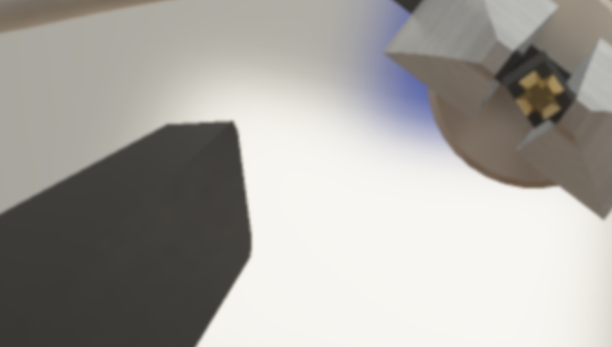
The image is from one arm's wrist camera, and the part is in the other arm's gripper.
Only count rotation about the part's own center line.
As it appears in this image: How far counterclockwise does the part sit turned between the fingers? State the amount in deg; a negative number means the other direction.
-19

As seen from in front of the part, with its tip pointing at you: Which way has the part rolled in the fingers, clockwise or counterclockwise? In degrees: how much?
Clockwise, 19°
